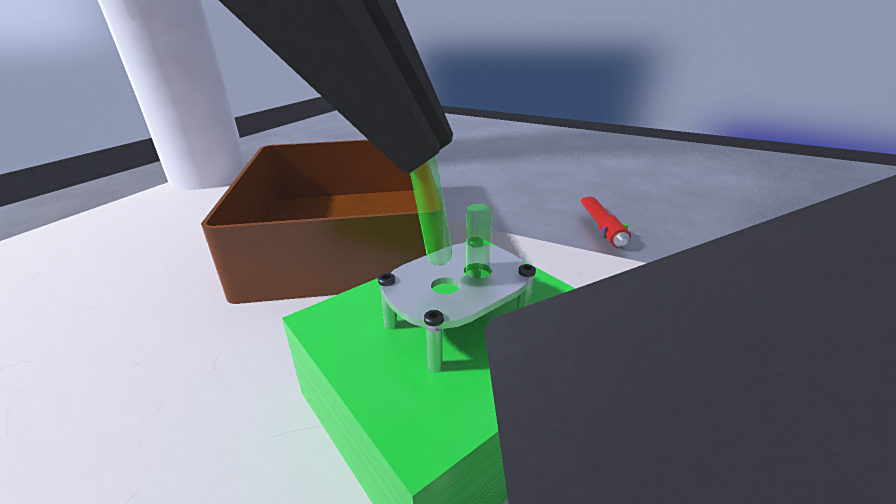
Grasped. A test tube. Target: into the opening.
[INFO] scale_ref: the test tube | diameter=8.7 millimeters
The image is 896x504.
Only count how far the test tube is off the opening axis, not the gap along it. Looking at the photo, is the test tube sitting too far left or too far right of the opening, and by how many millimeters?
Too far left, 1.2 mm

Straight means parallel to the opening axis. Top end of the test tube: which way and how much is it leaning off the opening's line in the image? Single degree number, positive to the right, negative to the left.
-8°

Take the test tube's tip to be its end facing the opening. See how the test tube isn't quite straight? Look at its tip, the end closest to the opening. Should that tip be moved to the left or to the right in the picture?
Left

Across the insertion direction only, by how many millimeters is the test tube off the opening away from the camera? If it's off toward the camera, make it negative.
+2.1 mm

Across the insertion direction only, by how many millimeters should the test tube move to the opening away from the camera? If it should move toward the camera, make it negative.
-2.1 mm

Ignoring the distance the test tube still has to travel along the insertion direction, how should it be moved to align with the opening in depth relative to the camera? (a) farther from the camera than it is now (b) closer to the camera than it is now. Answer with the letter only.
b
